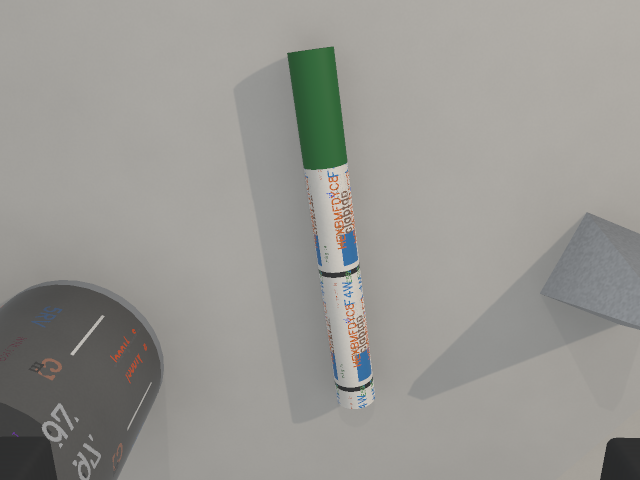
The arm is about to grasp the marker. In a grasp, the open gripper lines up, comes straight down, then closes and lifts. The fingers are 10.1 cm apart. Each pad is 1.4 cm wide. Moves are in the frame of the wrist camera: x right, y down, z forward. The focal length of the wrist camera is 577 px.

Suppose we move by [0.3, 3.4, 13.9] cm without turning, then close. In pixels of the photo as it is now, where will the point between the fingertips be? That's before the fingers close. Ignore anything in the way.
[331, 420]

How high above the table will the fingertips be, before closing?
0.8 cm

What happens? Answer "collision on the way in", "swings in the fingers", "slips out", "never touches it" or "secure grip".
never touches it
